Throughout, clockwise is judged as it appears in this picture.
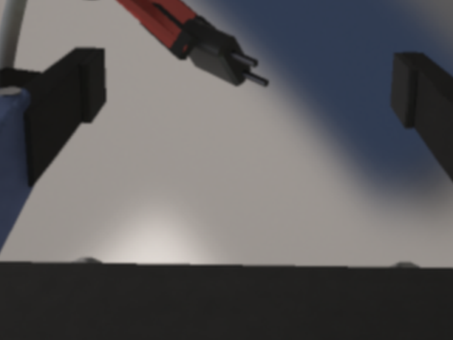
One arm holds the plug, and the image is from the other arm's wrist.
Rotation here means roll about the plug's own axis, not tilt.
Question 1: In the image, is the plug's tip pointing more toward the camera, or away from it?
toward

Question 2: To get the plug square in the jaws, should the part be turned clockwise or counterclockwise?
counterclockwise

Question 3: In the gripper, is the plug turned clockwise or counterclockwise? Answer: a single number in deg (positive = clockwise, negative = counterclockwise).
29
